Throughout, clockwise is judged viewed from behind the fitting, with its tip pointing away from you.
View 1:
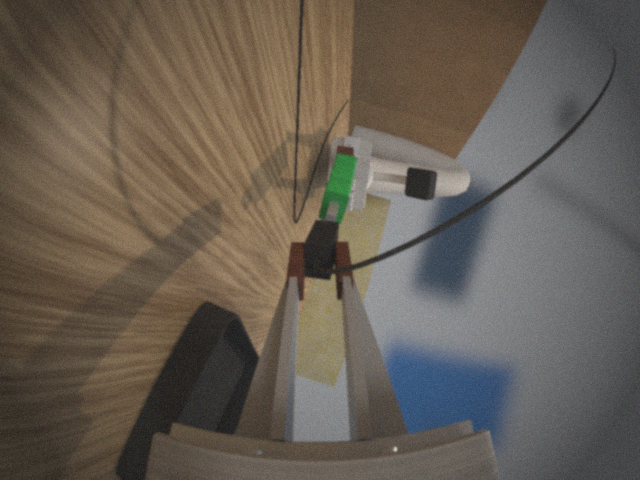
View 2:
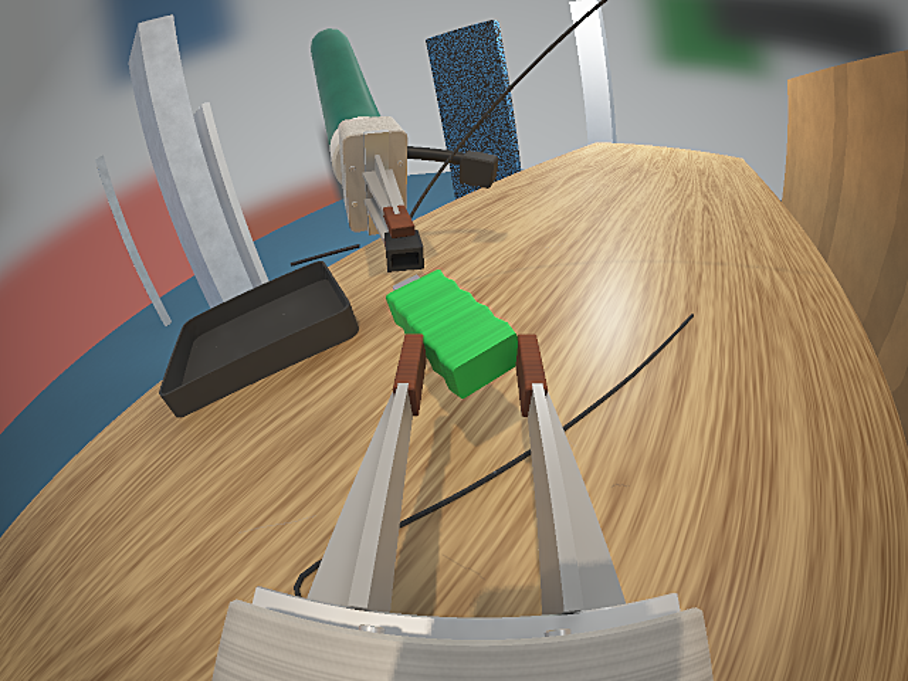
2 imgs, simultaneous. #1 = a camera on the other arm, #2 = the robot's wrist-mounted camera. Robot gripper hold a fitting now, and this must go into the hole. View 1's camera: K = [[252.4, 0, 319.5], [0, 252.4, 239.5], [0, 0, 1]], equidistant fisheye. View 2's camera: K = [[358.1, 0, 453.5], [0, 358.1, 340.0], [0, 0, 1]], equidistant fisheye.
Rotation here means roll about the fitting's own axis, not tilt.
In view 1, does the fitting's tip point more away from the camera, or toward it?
toward
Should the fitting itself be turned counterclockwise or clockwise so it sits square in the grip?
clockwise
